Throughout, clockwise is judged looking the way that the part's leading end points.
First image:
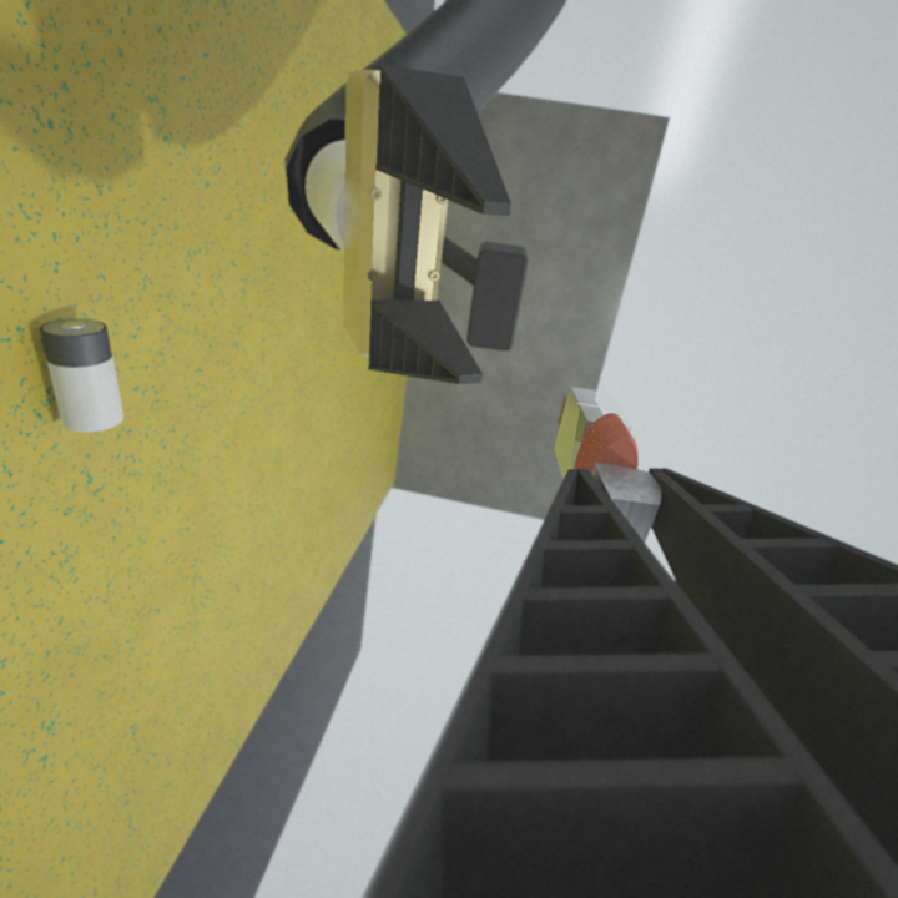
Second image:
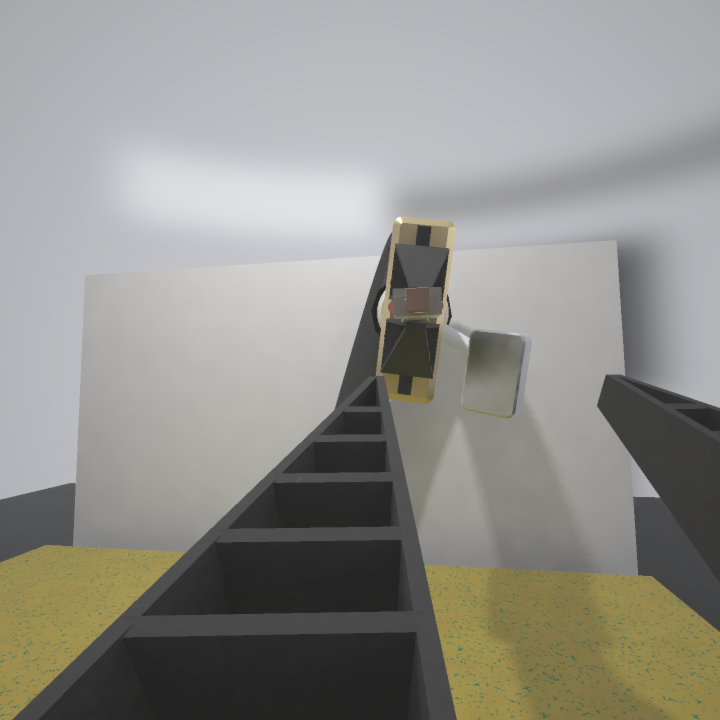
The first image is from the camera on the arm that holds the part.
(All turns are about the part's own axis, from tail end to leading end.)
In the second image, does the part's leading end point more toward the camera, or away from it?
toward

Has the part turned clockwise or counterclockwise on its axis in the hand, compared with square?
clockwise
